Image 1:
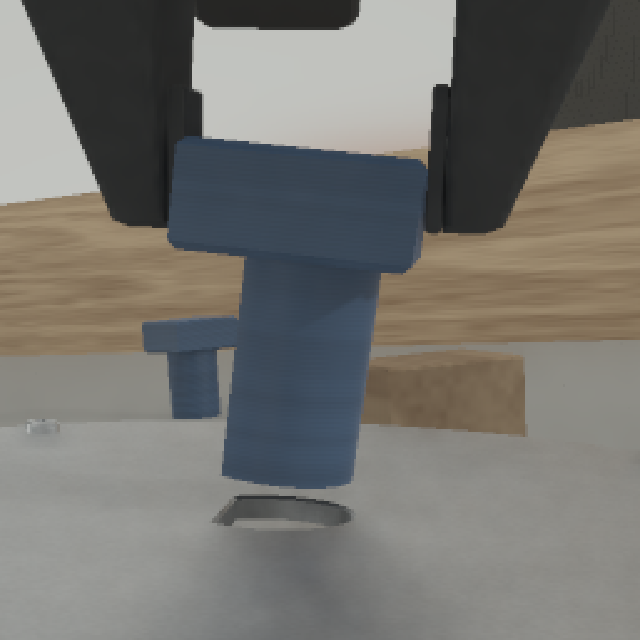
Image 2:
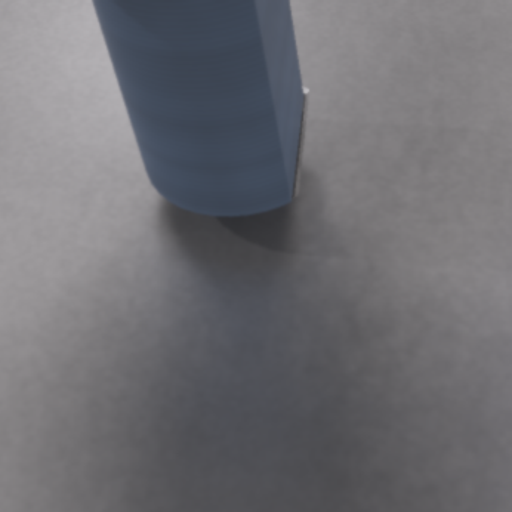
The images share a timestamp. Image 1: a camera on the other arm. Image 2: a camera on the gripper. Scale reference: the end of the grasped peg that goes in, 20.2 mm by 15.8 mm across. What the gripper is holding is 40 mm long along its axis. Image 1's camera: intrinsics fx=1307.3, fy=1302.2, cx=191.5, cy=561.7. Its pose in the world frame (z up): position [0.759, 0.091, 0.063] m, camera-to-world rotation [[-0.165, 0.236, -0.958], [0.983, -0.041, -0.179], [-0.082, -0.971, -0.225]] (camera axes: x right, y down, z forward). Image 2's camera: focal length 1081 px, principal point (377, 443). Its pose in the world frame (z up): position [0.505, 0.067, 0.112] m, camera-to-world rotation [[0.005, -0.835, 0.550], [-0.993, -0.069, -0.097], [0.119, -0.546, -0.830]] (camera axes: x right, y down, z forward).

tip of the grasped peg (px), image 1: (275, 469)
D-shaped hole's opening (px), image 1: (271, 511)
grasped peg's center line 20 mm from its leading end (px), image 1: (294, 314)
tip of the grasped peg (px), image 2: (242, 147)
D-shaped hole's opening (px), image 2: (246, 138)
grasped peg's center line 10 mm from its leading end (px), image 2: (224, 63)
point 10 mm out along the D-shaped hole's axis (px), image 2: (238, 60)
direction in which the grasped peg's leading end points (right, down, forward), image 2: [0.07, 0.57, 0.82]
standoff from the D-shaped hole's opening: 0.0043 m
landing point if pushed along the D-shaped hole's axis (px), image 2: (245, 179)
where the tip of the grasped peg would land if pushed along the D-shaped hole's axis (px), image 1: (274, 501)
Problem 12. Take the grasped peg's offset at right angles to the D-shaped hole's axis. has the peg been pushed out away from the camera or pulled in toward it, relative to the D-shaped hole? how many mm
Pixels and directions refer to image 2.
pulled in toward the camera, 6.4 mm
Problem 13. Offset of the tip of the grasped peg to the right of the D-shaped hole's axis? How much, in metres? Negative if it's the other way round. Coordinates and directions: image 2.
-0.0006
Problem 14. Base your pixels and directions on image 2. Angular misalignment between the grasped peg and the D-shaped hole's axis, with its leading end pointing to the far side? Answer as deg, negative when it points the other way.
-2
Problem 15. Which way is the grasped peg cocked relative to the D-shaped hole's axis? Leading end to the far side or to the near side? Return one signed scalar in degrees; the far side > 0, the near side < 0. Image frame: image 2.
-2
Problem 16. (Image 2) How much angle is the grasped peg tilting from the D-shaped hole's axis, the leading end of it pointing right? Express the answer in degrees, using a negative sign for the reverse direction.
+5
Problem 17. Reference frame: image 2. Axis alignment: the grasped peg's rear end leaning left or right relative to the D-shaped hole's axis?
left
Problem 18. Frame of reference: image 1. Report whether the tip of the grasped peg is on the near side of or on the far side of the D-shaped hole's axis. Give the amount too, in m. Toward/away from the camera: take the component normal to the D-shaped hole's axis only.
0.0064 m to the far side
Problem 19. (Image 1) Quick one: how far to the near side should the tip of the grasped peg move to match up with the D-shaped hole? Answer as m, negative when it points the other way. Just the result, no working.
+0.0064
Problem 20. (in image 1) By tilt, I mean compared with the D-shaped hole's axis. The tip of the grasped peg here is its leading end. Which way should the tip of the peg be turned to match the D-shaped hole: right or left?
Right
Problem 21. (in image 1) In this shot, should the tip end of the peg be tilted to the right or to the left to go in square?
It should be tilted to the right.
